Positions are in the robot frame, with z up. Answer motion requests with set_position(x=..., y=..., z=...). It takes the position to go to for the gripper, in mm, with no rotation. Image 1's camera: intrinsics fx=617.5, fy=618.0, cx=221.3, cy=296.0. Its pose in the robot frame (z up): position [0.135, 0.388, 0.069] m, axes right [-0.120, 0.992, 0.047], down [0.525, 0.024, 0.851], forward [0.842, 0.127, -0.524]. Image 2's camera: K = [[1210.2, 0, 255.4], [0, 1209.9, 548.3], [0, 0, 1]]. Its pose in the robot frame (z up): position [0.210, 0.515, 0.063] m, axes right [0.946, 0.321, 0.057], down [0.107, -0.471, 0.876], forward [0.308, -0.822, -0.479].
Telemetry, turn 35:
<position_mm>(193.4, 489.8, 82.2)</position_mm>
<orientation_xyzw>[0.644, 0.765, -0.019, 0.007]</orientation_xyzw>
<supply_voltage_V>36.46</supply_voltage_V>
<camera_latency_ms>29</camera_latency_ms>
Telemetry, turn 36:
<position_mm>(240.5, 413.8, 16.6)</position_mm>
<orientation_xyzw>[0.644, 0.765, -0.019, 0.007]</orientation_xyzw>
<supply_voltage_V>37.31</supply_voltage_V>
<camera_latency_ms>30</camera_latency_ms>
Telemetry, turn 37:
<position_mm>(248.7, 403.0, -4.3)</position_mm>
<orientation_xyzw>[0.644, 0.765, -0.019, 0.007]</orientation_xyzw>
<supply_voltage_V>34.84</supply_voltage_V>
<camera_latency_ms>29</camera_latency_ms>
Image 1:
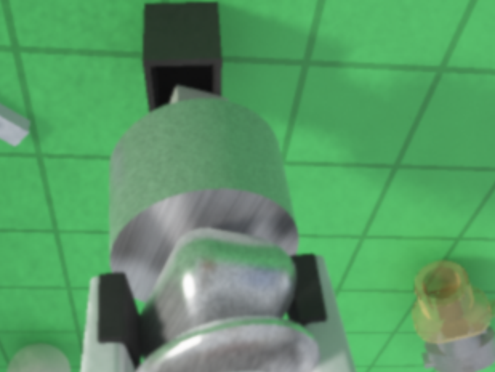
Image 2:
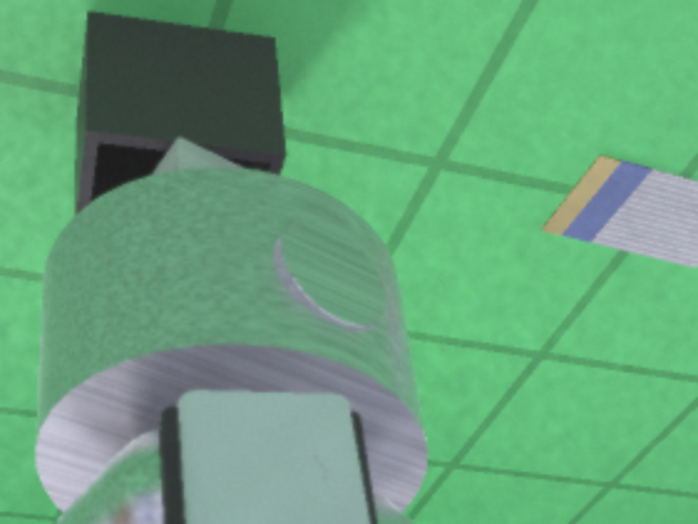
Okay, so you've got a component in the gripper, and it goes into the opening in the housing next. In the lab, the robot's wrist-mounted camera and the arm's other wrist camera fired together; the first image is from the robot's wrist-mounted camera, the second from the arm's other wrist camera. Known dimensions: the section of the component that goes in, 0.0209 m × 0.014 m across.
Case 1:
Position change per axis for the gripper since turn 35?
(55.3, -86.8, -86.5)
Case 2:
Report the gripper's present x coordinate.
248.7
